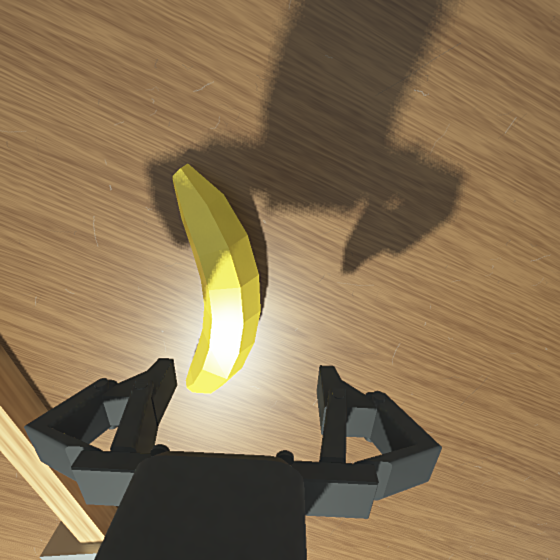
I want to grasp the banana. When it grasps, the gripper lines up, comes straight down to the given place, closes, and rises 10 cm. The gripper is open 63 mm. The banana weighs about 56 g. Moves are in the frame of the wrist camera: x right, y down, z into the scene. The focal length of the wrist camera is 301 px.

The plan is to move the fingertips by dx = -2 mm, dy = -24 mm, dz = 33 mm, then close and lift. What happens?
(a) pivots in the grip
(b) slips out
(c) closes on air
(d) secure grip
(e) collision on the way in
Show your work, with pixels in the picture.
Open fingertips: (193, 310) and (307, 315)
Their height above the table: 7 mm
Way in: clear.
The fingers overlap it by 19 mm from their tips.
Width at the pads: 29 mm
Once gripped, the pads press on it head-on.
Weight: about 56 g
Center of mass: (221, 306), 7 mm horizontally from the middle of where it's gripped
The pads can hold that.
Answer: d
